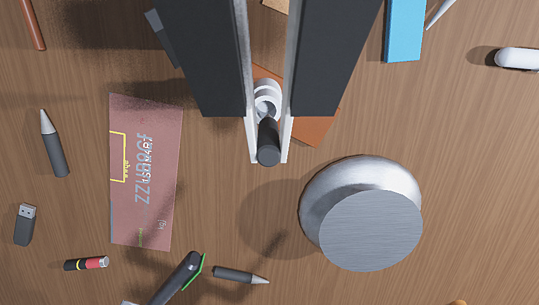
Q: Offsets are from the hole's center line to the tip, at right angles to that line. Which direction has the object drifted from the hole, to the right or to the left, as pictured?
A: It has drifted to the right.

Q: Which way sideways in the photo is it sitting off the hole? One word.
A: right
